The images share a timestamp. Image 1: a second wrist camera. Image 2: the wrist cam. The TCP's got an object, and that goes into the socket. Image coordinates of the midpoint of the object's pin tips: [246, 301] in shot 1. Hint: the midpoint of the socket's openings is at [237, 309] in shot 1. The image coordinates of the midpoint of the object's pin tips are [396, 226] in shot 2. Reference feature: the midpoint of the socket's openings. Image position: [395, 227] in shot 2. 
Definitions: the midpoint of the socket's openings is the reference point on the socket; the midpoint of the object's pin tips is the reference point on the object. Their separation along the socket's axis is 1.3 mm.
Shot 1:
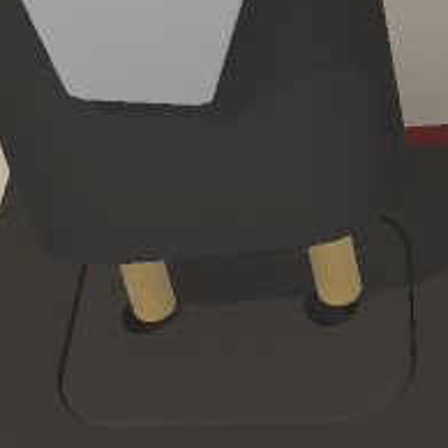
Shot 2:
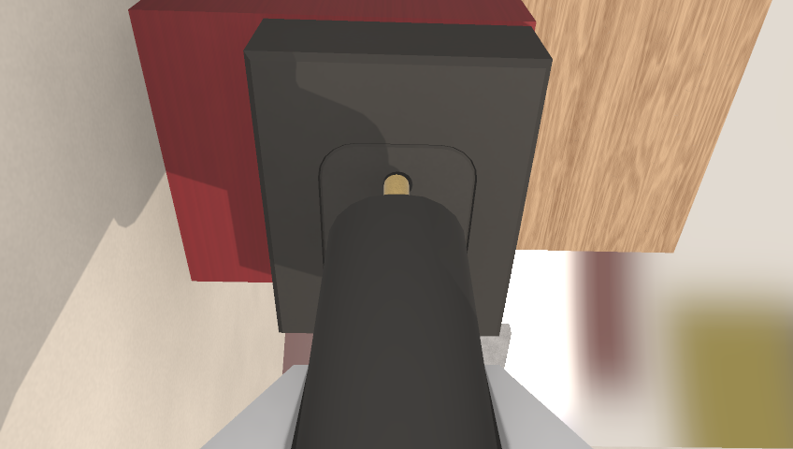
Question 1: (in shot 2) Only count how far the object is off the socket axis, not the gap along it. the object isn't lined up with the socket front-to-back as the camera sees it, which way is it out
forward, toward the camera
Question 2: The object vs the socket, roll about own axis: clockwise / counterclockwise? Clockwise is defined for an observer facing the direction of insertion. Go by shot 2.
counterclockwise
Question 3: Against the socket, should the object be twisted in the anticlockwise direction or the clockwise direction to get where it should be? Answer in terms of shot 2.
clockwise
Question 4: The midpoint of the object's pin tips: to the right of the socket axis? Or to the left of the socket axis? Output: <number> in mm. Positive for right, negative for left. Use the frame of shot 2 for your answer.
0.1
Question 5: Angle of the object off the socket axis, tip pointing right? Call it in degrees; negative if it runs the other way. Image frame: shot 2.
0
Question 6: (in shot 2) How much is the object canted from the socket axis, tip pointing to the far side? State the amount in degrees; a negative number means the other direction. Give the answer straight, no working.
-1
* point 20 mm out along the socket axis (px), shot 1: [202, 161]
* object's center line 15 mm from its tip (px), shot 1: [217, 189]
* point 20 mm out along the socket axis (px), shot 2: [396, 300]
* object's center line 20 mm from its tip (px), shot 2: [396, 302]
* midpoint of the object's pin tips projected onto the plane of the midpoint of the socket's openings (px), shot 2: [396, 222]
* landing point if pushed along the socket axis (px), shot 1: [248, 309]
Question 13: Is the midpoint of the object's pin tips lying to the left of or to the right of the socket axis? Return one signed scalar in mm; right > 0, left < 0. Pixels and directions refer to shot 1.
1.1
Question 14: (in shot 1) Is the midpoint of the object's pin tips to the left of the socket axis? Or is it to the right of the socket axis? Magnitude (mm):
right, 1.1 mm
